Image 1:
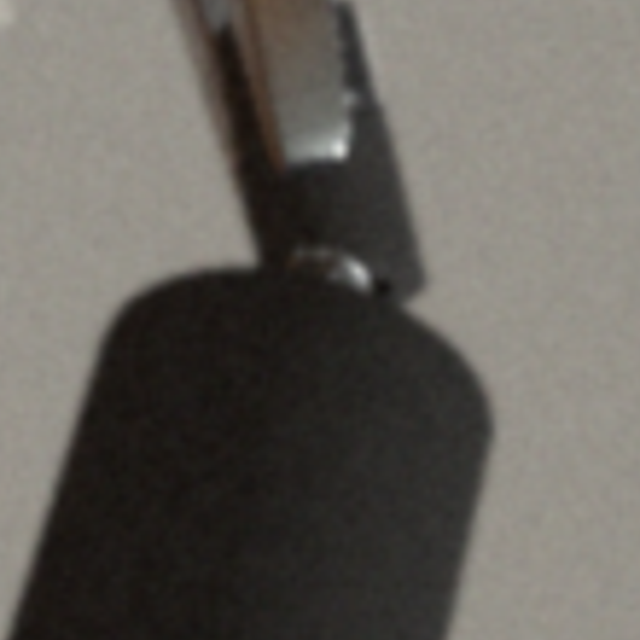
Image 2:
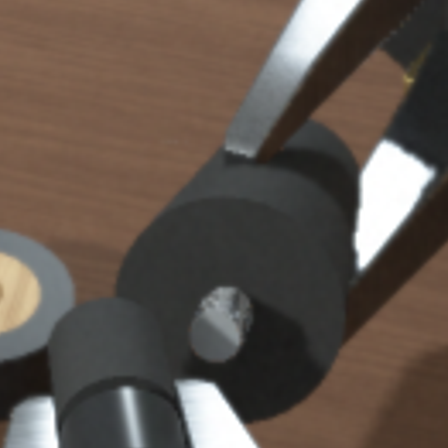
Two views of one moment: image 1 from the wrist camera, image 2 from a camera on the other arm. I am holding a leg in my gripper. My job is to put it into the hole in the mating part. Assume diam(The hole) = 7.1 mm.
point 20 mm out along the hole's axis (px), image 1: (406, 552)
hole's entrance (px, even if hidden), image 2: (104, 342)
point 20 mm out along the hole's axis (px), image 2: (85, 230)
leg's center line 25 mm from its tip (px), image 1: (247, 567)
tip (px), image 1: (327, 276)
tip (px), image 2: (214, 337)
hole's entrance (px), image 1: (347, 297)
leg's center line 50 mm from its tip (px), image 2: (261, 240)
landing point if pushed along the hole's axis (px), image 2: (219, 355)
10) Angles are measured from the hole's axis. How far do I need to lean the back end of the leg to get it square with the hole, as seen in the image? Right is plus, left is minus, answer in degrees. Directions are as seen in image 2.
-12°
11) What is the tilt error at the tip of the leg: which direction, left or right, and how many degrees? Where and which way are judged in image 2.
Left, 12°
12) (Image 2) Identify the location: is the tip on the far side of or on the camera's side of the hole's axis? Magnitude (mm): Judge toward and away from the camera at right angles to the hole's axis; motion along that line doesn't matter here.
far side, 5.1 mm
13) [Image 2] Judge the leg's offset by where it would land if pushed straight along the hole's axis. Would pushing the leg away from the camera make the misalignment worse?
Yes
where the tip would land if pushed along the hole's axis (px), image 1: (318, 238)
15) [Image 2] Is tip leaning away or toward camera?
toward
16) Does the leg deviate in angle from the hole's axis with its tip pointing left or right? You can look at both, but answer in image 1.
right
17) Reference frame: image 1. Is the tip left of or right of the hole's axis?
left
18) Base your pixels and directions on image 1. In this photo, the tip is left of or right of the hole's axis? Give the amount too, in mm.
left, 1.1 mm
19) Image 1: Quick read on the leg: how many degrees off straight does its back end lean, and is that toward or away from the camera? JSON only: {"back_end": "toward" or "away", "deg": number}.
{"back_end": "toward", "deg": 22}
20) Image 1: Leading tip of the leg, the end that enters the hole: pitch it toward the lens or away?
Toward the lens
